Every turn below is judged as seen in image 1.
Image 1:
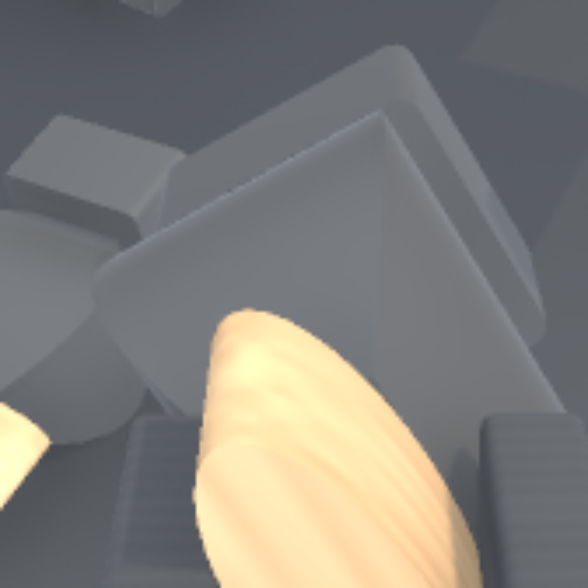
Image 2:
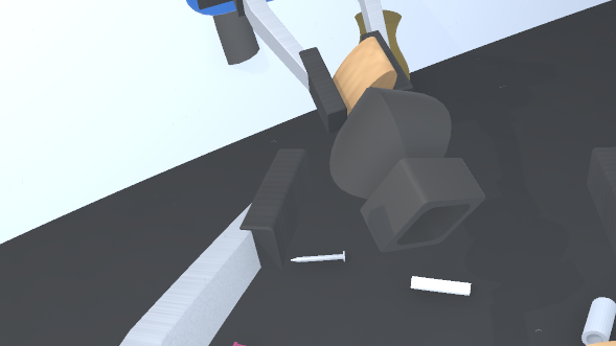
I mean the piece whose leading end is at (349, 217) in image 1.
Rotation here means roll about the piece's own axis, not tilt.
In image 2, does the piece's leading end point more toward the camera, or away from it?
Toward
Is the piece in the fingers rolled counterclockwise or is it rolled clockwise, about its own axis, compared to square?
Counterclockwise
